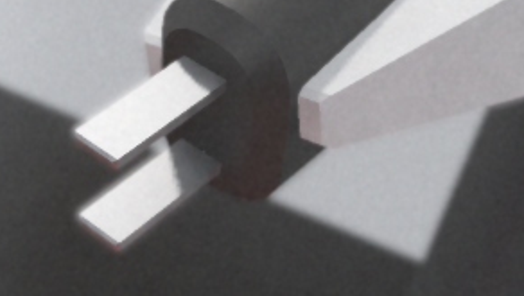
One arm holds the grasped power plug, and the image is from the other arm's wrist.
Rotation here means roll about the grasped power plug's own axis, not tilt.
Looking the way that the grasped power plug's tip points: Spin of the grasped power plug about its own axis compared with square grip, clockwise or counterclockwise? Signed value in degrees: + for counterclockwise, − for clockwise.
12.8
